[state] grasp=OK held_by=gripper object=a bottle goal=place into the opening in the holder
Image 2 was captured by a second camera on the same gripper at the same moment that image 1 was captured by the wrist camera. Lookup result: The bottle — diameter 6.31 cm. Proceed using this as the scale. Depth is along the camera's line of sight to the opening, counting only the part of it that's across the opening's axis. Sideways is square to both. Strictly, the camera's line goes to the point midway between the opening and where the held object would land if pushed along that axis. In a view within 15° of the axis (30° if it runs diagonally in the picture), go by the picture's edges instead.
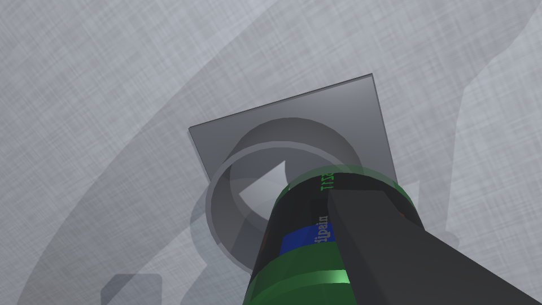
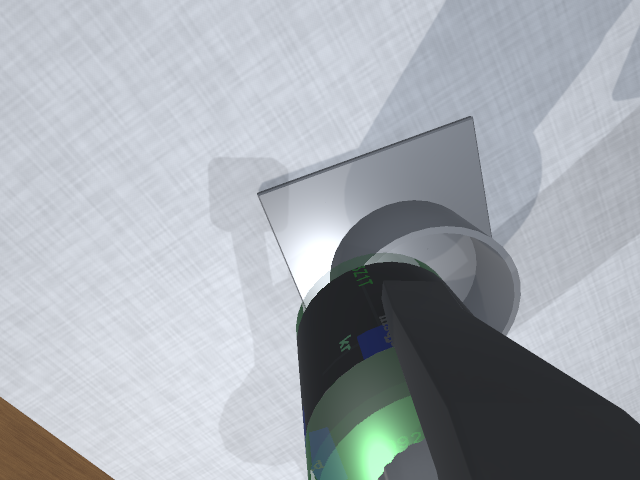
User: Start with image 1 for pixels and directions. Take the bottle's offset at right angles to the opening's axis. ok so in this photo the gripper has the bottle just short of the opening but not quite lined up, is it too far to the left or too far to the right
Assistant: too far to the right

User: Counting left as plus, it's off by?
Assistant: -25.5 mm

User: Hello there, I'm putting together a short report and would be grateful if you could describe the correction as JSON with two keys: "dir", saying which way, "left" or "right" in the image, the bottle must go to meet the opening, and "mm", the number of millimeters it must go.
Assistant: {"dir": "left", "mm": 25.5}

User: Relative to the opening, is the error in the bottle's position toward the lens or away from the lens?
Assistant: Toward the lens
